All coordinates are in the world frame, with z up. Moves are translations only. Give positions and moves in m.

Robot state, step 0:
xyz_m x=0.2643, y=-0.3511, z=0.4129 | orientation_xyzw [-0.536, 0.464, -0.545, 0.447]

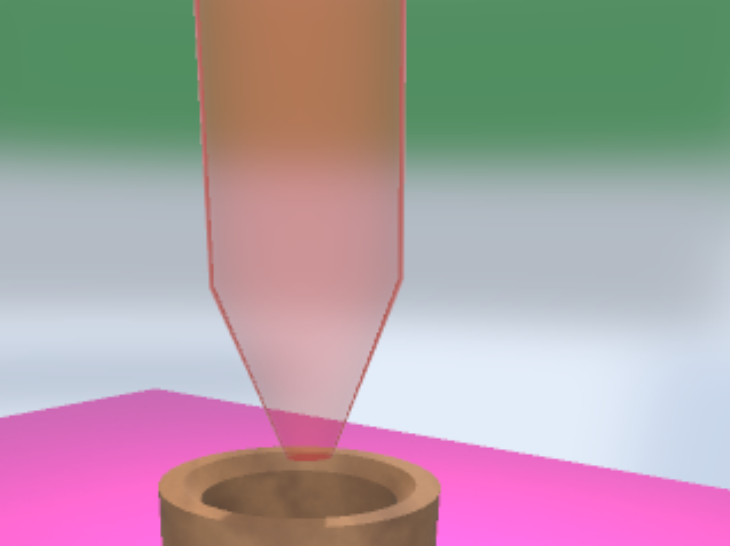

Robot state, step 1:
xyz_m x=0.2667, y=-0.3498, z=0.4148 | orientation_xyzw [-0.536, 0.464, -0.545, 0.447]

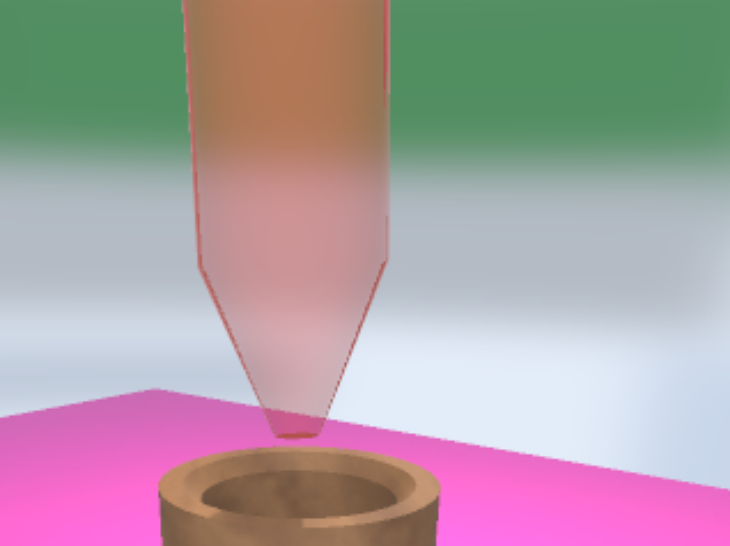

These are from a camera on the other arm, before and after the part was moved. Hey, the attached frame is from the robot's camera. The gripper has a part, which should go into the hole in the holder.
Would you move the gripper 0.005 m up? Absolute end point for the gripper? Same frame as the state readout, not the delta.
x=0.2667, y=-0.3498, z=0.4198
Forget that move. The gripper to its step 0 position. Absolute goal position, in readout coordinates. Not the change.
x=0.2643, y=-0.3511, z=0.4129
